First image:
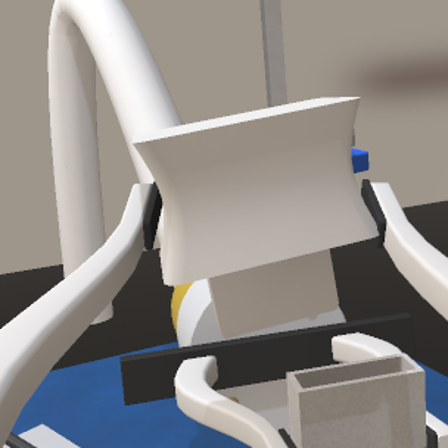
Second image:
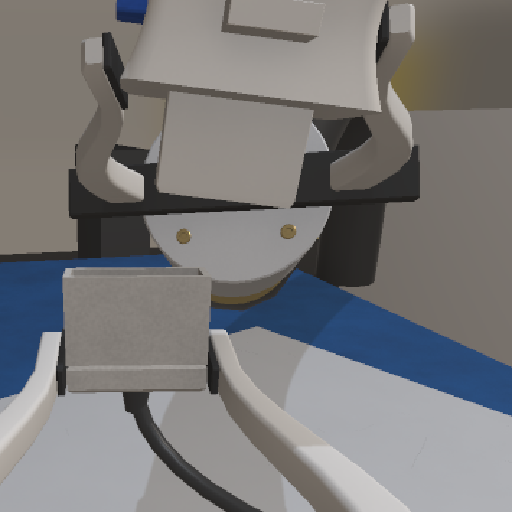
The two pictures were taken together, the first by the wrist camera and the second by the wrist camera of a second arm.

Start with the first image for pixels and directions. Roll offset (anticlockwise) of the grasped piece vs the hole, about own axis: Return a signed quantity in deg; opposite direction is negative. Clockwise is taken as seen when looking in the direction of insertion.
-1

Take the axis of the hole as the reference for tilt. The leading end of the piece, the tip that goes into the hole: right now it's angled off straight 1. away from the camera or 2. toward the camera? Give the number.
1

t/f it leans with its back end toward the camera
true

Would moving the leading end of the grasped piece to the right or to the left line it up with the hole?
right

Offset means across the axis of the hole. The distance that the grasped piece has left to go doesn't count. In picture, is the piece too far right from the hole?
No

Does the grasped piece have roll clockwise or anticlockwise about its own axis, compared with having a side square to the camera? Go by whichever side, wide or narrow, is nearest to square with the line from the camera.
anticlockwise

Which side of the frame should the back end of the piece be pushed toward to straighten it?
Right

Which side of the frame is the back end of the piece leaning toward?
Left

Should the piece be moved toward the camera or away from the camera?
away from the camera

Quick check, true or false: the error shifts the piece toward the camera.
True

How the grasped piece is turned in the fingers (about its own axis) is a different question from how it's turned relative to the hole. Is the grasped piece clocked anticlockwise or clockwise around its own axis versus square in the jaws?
anticlockwise
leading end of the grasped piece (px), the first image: (278, 318)
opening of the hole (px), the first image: (354, 371)
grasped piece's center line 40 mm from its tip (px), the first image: (244, 142)
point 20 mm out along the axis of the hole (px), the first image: (351, 288)
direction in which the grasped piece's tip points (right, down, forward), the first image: [0.19, 0.97, 0.18]
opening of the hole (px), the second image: (136, 272)
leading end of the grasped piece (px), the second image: (221, 199)
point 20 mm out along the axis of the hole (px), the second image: (136, 171)
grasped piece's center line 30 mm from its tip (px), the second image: (251, 29)
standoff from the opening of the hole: 15 mm
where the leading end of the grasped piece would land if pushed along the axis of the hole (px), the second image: (218, 272)
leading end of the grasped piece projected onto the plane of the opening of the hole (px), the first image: (282, 380)

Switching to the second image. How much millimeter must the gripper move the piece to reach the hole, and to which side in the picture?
17 mm to the left

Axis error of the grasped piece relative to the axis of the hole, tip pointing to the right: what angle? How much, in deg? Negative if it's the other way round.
-7

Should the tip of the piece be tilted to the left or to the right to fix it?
The tip should be tilted to the right.
